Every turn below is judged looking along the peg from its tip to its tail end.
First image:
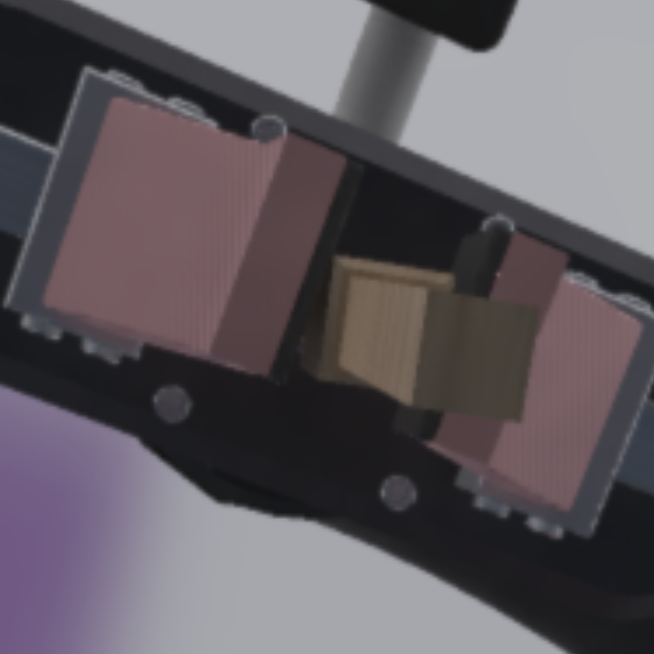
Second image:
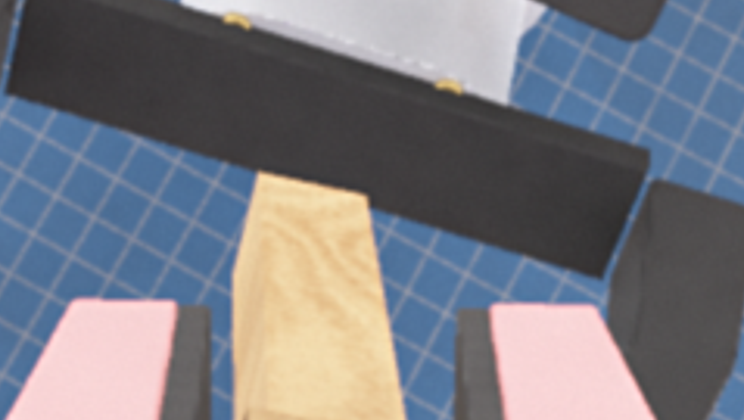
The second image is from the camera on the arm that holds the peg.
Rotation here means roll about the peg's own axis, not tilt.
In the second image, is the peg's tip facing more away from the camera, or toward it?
away

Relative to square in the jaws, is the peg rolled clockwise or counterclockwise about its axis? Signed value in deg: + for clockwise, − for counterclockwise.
-13
